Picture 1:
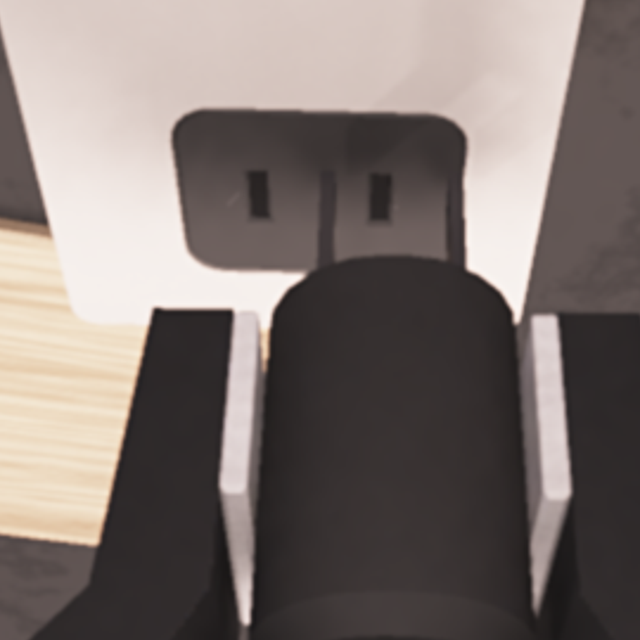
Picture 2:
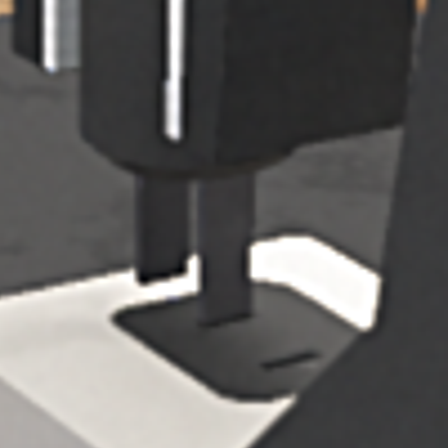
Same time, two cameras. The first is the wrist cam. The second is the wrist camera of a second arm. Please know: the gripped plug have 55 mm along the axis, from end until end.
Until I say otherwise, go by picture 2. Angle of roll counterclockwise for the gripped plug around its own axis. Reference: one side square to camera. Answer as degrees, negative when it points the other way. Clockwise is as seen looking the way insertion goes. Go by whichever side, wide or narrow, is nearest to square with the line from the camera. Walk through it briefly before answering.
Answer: Across its tip, its midline runs from (168, 306) to (216, 294)
Square to the camera, that would run from (163, 299) to (221, 300)
So it's rolled about 33° counterclockwise
So: +33
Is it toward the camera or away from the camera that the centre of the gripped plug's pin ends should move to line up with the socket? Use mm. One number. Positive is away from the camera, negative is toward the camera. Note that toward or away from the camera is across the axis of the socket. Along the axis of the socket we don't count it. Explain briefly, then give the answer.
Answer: Picture 2: tip at (192, 300), socket at (258, 337)
Picture 1: tip at (391, 191), socket at (319, 198)
Let g be the gap along the axis, d the offset away from picture 2's camera, and s the offset to the right in picture 2
s ≈ -7.3 mm
In picture 2 it looks 4.0 mm out along the axis: 0.92 g + 0.4 d + 0.01 s = 4.0
In picture 1 it looks 7.3 mm across the axis (right is positive): 0.86 d - 0.51 s = 7.3
Solving: g = 2.6 mm, d = 4.2 mm
So: -4.2
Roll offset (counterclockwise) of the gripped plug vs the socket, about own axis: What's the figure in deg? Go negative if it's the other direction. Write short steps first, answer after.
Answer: Across its tip, its midline runs from (168, 306) to (216, 294)
Matched to the socket, that would run from (167, 305) to (216, 294)
So it's rolled about 1° counterclockwise
So: +1
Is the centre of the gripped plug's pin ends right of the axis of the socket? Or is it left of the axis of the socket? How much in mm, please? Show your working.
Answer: Tip at (192, 300), socket at (258, 337)
Gap along the axis ≈ 2.6 mm
Pushed straight in, it lands at (191, 321)
Its miss has a component of 66.8 px left
Scale that way ≈ 9.11 px/mm
Offset = 66.8 / 9.11 = 7.3 mm
So: 7.3 mm left
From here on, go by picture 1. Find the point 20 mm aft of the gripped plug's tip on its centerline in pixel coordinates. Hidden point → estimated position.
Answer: (391, 346)
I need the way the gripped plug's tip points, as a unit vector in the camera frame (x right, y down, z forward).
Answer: [0.03, -0.84, 0.54]
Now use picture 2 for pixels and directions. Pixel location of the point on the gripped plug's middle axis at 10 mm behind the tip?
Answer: (193, 216)
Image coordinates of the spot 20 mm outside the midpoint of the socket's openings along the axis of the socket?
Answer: (264, 167)
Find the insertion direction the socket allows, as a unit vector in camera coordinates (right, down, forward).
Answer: [-0.08, 0.94, 0.32]
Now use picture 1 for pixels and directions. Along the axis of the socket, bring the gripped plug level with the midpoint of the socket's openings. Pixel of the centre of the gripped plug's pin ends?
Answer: (391, 173)
